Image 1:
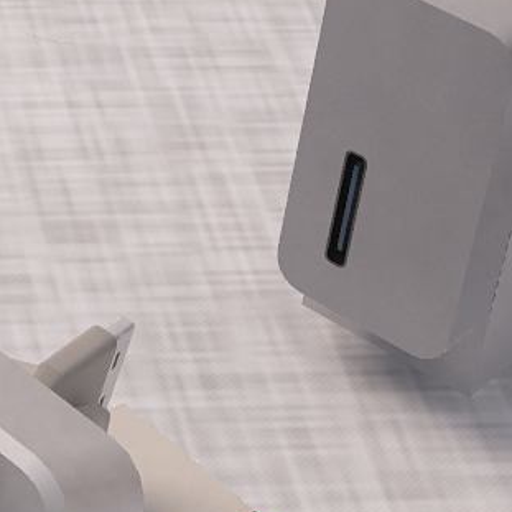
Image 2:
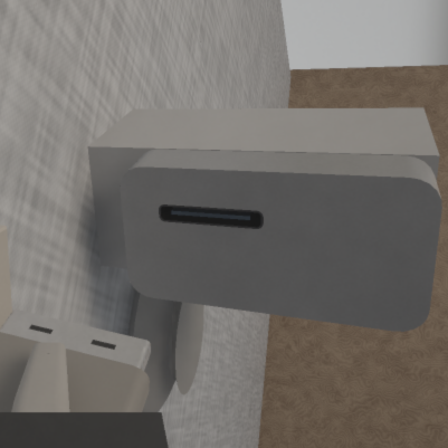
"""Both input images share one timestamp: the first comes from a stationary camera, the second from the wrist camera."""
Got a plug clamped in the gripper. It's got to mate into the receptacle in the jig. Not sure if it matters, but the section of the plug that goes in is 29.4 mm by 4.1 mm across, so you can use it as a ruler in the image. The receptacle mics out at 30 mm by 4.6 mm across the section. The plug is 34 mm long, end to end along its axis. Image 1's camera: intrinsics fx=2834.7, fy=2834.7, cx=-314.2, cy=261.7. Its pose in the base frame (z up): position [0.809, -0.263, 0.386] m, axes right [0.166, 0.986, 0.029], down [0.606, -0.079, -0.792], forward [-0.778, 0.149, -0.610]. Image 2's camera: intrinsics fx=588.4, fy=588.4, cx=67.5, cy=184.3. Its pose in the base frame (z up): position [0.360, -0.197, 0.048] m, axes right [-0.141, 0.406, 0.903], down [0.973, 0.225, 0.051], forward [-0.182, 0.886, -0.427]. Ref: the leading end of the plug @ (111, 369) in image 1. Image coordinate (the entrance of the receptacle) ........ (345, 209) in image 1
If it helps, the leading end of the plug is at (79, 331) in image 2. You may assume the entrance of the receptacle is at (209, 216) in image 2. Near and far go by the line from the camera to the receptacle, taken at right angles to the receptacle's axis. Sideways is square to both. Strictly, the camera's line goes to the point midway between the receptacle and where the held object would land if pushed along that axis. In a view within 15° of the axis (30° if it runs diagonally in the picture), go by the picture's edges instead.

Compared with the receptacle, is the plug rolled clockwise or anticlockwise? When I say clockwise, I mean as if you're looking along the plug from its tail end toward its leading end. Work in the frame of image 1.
Clockwise
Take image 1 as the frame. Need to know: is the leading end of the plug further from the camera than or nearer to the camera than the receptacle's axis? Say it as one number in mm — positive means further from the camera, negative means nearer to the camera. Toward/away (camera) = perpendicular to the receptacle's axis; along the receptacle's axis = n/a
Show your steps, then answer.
Image 1: leading end at (111, 369), receptacle at (345, 209)
Image 2: leading end at (79, 331), receptacle at (209, 216)
Let g be the gap along the axis, d the offset away from image 1's camera, and s the offset downward in image 1
s ≈ -0.3 mm
In image 1 it looks 59.4 mm out along the axis: 0.69 g + 0.72 d = 59.4
In image 2 it looks -12.3 mm across the axis (right is positive): -0.99 d - 0.15 s = -12.3
Solving: g = 73.1 mm, d = 12.5 mm
Final answer: 12.5
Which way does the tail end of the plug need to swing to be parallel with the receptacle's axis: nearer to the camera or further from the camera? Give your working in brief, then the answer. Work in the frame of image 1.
If it were straight, the plug would be seen about 49° from end-on
It's seen about 45° from end-on
Its tail end leans 49 - 45 = 4° nearer to the camera, so its leading end points further from the camera
Final answer: Further
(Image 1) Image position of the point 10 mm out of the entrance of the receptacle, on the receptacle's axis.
(319, 227)
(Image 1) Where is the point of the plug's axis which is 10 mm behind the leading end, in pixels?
(84, 389)
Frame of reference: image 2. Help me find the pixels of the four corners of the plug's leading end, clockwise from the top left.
(12, 307), (151, 340), (150, 356), (13, 323)
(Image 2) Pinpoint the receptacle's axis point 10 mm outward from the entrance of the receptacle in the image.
(201, 230)
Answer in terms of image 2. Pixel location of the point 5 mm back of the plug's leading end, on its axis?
(70, 347)
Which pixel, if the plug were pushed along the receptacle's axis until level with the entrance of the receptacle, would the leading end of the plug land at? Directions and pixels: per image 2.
(174, 192)
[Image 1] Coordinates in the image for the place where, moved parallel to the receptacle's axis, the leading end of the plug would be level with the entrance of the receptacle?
(312, 231)
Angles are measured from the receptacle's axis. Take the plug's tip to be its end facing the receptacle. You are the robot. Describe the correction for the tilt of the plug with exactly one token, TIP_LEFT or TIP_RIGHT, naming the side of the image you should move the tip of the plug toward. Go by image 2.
TIP_RIGHT
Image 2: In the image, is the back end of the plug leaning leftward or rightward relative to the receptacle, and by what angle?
Rightward, 4°
